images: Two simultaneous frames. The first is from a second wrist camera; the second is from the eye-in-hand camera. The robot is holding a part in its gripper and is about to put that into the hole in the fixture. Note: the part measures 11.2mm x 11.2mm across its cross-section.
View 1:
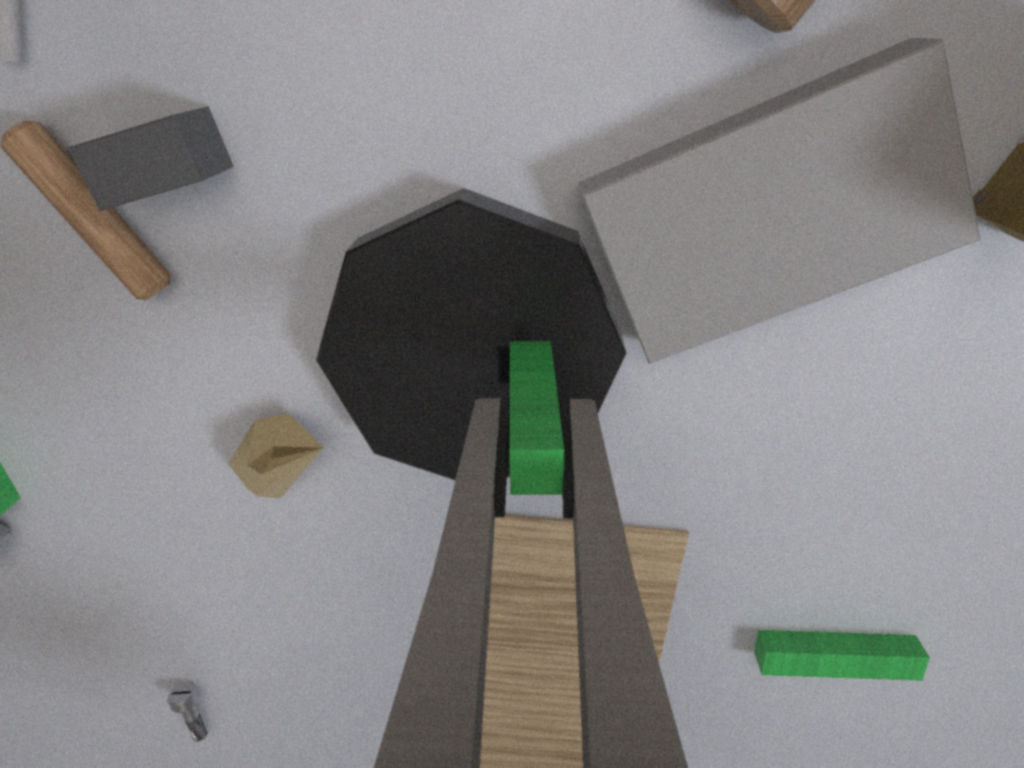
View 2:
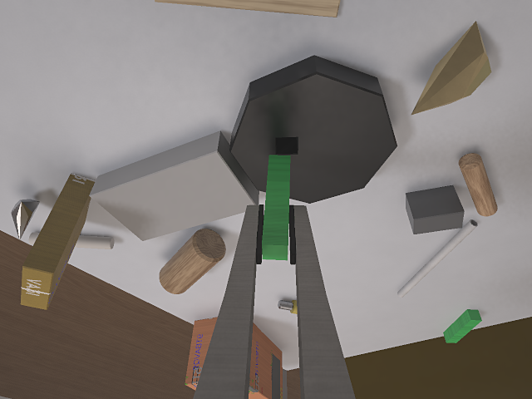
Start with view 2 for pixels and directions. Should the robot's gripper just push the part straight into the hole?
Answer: Not yet. Swing the part's rear end 2.3° to the right, pivoting on its leading end. Shift the part 4.0 mm to the right and 5.0 mm nearer to the camera. Then slide it straight in.
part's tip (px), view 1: (530, 360)
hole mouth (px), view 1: (517, 365)
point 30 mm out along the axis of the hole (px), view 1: (513, 413)
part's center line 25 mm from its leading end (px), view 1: (532, 401)
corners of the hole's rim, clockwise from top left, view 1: (497, 347), (536, 346), (537, 382), (499, 383)
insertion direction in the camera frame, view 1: [0.04, -0.43, 0.90]
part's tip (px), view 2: (279, 163)
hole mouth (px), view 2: (286, 146)
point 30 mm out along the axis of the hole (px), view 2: (287, 186)
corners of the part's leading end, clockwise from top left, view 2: (269, 155), (290, 155), (289, 171), (269, 170)
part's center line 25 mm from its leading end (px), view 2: (277, 197)
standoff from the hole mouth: 7.9 mm
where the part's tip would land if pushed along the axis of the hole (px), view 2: (279, 153)
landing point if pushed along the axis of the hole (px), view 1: (530, 349)
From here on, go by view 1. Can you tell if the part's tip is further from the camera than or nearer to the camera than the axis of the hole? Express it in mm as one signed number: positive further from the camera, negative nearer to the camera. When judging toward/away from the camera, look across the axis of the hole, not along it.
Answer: -5.4
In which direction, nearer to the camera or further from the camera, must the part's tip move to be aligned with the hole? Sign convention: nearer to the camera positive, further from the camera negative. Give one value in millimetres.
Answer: -5.4
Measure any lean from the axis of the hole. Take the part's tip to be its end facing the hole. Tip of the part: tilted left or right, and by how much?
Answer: Left by 2.4°
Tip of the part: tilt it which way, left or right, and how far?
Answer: 2.4° to the right
